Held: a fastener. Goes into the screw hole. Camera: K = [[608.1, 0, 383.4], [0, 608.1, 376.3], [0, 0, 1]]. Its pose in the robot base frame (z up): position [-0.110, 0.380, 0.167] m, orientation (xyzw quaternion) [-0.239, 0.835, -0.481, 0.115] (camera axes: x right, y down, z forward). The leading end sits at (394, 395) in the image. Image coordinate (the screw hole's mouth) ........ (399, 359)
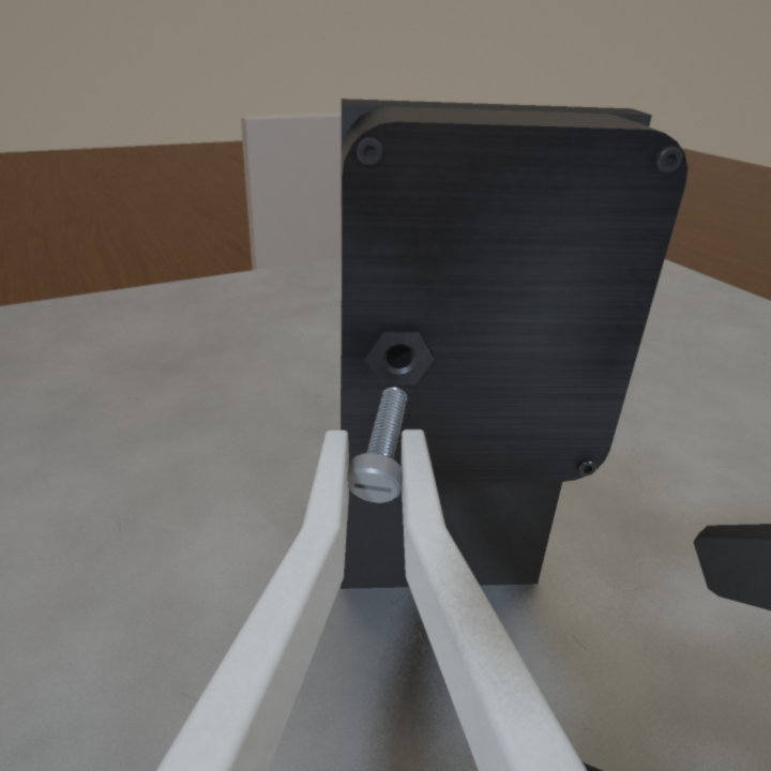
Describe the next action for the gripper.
Tilt the fastener's tail end 16 deg right and 12 deg to the near side, pivoting on its leading end. Shift the fastener 2.5 mm right and 6.8 mm to the near side. Then push it straight in.
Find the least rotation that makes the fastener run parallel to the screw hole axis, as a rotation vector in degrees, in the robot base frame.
[12, 8, 14]
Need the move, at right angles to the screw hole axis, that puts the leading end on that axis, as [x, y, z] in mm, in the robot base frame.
[-1.0, -0.7, 7.1]
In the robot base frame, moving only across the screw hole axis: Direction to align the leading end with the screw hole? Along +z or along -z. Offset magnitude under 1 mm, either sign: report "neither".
+z
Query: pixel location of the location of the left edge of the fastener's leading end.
(382, 395)
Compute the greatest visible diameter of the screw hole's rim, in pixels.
27 px
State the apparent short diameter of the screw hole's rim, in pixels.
23 px
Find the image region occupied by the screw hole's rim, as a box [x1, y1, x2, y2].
[386, 347, 413, 370]
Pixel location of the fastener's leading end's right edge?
(407, 396)
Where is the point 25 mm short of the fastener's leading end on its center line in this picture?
(373, 483)
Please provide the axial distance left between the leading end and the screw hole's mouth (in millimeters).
4.7 mm
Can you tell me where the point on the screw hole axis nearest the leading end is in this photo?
(401, 369)
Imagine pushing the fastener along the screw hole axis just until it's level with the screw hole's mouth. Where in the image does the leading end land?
(393, 385)
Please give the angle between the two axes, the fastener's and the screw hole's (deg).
20 deg
